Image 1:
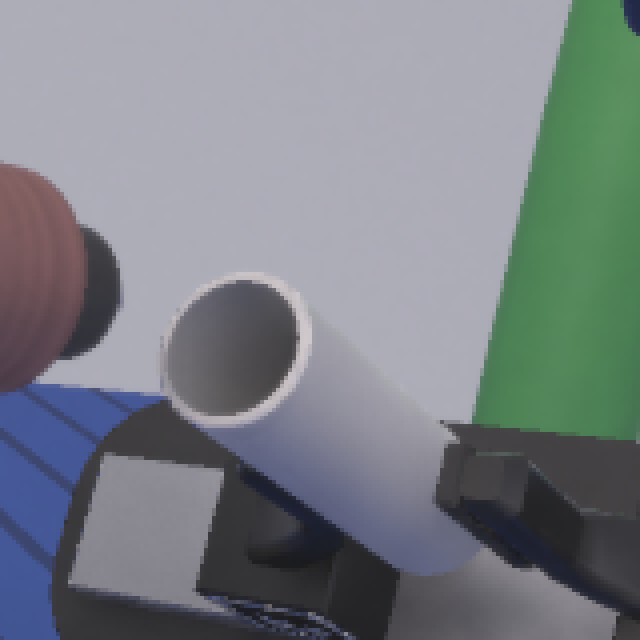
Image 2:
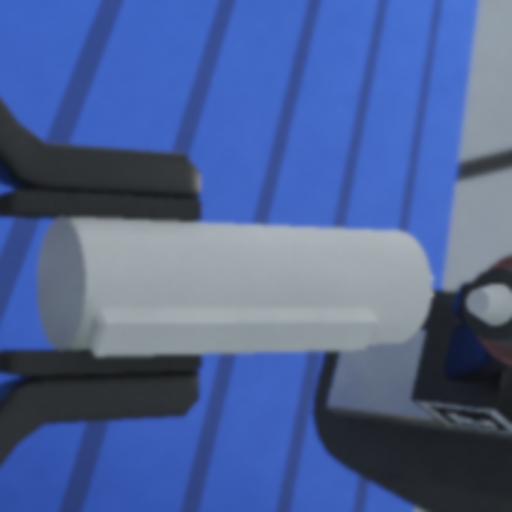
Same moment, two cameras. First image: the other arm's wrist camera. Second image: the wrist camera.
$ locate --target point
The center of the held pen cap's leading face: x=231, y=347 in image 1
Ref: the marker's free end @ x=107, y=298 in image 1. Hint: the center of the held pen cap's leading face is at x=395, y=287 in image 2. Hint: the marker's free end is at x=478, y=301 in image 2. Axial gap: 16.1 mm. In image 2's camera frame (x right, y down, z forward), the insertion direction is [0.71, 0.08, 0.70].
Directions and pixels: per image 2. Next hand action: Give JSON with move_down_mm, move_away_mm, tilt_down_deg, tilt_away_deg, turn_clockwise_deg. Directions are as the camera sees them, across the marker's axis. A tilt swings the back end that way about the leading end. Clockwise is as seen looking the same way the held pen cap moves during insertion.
{"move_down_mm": 0.3, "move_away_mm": -2.5, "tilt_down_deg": -6, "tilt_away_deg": -16, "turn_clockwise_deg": 0}
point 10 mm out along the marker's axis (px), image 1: x=184, y=311
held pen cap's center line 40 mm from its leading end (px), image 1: x=414, y=495
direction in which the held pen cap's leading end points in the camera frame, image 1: [-0.58, -0.37, -0.72]
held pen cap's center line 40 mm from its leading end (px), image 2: x=98, y=284
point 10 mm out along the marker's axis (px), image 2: x=438, y=296
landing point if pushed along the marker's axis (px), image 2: x=462, y=297
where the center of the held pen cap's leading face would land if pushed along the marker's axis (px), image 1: x=110, y=330
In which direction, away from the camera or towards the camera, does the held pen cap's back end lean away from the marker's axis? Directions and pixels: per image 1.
away
